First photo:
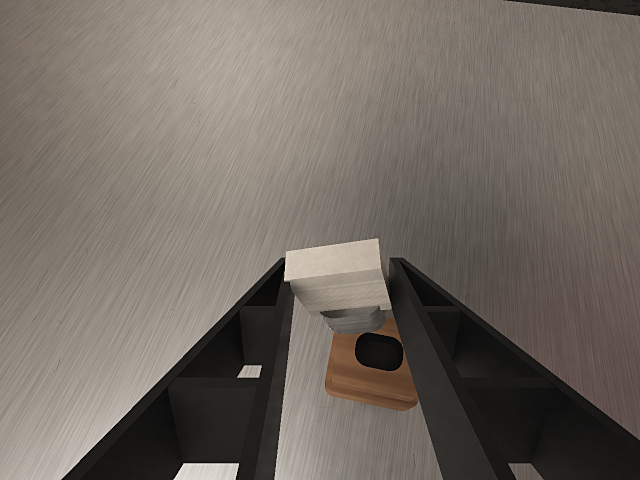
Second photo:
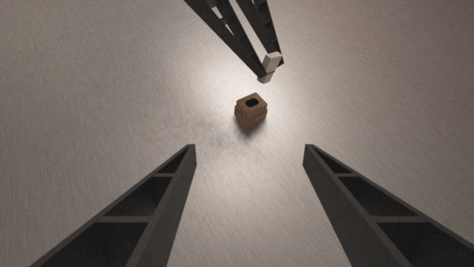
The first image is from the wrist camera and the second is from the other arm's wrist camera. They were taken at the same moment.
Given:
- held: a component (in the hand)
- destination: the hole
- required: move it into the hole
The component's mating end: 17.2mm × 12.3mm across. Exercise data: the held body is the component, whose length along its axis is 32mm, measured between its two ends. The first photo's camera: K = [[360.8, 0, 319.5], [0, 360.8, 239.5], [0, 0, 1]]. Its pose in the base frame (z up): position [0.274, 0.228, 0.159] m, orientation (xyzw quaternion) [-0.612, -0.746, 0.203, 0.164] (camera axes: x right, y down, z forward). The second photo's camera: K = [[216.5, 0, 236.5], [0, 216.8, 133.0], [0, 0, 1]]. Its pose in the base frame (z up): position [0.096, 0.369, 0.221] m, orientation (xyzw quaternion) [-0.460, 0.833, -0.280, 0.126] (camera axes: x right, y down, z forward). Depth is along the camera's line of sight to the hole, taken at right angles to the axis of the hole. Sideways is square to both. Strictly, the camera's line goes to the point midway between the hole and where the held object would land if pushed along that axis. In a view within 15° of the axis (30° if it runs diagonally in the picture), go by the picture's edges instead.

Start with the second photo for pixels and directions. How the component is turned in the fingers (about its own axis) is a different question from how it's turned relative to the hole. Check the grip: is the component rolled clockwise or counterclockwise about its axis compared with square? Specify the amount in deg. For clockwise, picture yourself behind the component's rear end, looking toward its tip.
clockwise, 1°

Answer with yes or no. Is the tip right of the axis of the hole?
yes

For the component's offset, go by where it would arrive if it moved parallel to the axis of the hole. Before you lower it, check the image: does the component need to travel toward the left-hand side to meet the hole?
Yes

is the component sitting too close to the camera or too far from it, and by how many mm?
too far from the camera, 6.7 mm

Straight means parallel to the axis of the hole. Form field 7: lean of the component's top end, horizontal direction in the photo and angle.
Right, 12°

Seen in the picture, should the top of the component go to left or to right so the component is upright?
left

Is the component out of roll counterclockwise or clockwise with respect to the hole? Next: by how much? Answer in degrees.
counterclockwise, 11°

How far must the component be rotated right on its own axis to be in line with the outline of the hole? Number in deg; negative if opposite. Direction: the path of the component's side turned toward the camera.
-11

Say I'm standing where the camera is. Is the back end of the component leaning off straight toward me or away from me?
Away

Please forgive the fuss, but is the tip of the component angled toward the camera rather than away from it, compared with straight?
Yes
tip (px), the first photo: (357, 313)
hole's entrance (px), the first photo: (379, 351)
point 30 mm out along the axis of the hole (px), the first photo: (393, 326)
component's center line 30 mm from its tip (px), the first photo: (332, 262)
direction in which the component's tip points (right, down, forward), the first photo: [0.27, 0.55, 0.79]
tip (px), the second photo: (263, 80)
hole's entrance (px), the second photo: (252, 102)
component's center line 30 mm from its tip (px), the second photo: (273, 56)
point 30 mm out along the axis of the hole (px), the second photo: (254, 84)
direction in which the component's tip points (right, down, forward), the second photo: [-0.28, 0.66, 0.69]
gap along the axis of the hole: 32.1 mm
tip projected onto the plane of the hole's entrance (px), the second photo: (259, 99)
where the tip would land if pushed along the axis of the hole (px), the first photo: (349, 342)
